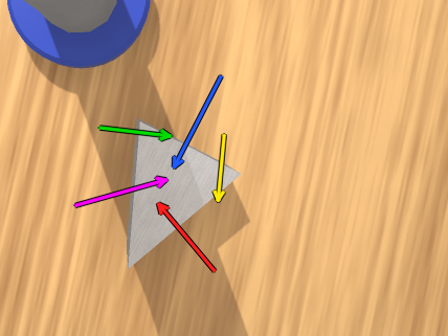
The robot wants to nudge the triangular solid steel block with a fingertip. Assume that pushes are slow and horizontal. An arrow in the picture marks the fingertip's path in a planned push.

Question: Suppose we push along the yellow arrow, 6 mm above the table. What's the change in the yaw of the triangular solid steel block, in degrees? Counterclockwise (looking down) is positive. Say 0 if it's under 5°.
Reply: -47
